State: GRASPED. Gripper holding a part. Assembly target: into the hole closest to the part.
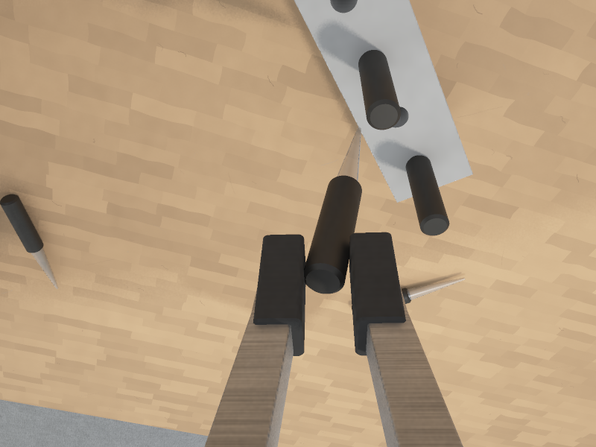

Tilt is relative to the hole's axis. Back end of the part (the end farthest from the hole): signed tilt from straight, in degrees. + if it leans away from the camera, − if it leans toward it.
-4°
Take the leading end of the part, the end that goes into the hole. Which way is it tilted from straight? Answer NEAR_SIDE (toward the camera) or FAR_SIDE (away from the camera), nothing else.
FAR_SIDE
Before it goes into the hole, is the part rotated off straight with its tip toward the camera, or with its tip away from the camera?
It's rotated with its tip away from the camera.
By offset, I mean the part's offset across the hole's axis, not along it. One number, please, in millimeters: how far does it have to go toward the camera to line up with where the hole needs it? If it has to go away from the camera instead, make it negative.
-8.6 mm
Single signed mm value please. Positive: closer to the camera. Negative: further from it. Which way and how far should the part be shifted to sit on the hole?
-8.6
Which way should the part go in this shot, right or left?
It should go right.
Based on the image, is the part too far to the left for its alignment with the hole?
Yes
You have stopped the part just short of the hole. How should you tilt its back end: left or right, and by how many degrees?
Right, 10°
